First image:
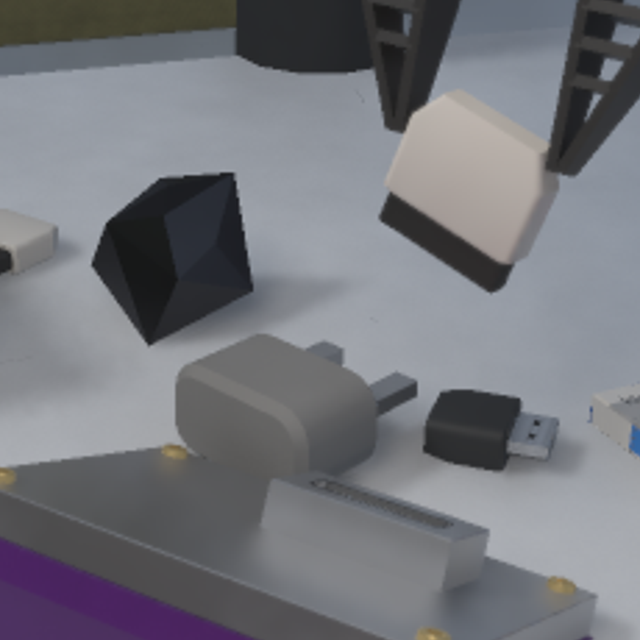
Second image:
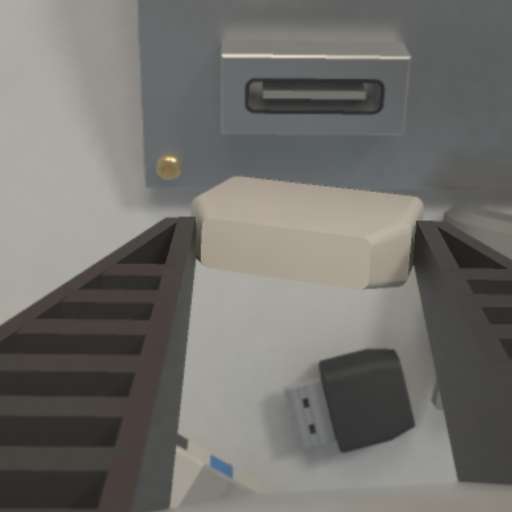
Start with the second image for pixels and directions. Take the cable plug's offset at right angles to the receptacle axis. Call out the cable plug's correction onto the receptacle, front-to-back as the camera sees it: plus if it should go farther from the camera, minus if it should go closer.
+2 mm
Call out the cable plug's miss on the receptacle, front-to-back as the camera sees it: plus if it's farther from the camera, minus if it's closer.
-2 mm
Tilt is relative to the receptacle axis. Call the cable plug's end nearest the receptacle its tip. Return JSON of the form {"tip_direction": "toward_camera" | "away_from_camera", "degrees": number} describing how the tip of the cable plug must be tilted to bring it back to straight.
{"tip_direction": "toward_camera", "degrees": 20}
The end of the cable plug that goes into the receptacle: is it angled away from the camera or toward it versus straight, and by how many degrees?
Away from the camera, 20°
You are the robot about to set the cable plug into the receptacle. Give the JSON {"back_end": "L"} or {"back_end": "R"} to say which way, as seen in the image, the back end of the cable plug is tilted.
{"back_end": "L"}
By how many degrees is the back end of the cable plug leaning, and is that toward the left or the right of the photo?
14°, toward the left.
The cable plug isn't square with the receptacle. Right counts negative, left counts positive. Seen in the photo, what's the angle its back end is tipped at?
14°
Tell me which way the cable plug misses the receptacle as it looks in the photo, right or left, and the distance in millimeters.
Left, 1 millimeter
